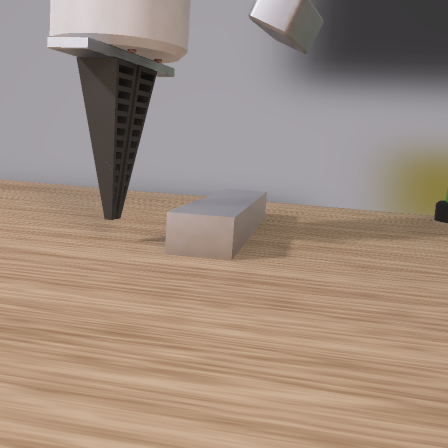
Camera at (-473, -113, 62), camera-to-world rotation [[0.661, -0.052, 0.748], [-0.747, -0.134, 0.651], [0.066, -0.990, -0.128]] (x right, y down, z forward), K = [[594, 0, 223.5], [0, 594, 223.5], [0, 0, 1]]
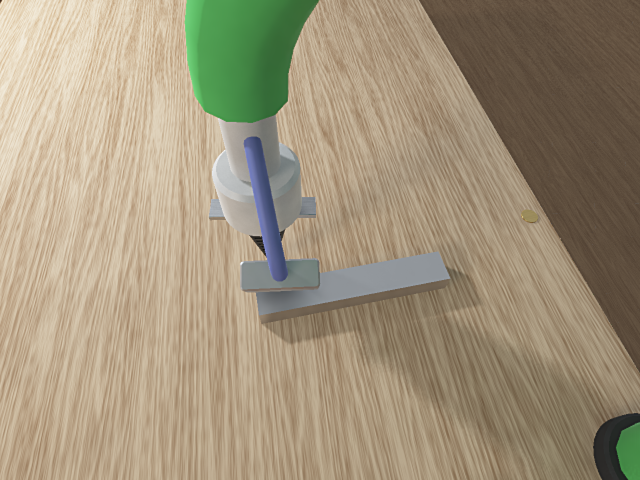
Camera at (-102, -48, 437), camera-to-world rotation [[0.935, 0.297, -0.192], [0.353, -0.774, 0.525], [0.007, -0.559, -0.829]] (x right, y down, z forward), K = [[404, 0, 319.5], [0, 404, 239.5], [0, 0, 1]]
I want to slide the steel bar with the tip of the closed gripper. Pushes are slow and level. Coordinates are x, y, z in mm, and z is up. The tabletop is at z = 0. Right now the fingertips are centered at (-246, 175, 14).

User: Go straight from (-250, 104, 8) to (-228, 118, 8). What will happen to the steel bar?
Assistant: It slides along with almost no turn.
